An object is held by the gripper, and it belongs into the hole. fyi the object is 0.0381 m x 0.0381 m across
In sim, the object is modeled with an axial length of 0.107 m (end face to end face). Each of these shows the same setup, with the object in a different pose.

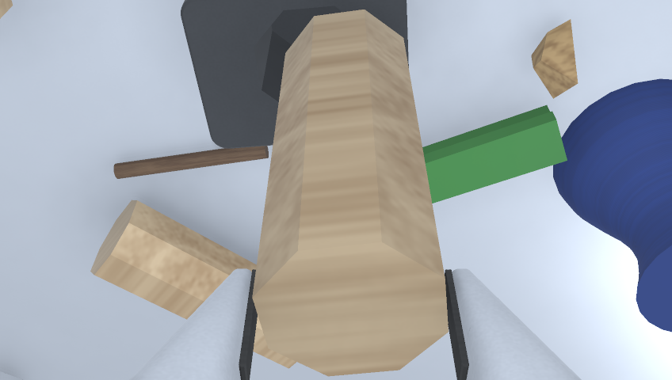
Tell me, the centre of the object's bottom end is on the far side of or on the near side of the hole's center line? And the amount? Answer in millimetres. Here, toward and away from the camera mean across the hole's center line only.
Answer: 1.0 mm to the near side
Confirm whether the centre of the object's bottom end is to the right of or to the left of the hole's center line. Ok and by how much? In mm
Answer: 10.4 mm right
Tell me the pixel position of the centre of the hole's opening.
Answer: (315,64)
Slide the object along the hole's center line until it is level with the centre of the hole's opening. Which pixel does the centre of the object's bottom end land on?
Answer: (347,61)
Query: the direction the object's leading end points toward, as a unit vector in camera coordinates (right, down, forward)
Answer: [0.00, -0.61, 0.79]

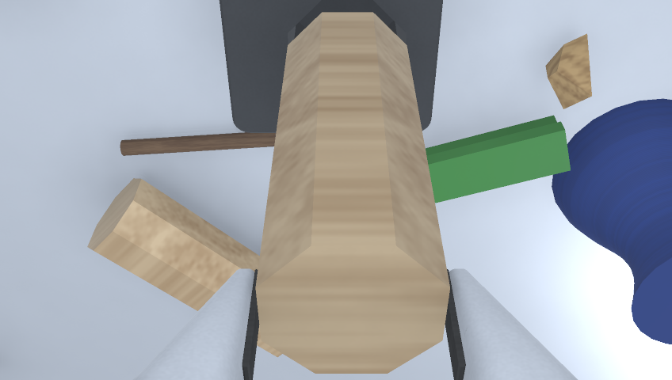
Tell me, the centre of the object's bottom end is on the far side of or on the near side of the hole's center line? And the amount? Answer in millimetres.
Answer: 0.0 mm
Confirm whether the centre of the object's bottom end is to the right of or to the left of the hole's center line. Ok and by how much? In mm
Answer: 0.0 mm
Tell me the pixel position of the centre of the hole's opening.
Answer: (346,55)
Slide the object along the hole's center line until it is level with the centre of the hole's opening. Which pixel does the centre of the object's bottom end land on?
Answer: (346,55)
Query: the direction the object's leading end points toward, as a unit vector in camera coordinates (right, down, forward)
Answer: [0.00, -0.61, 0.79]
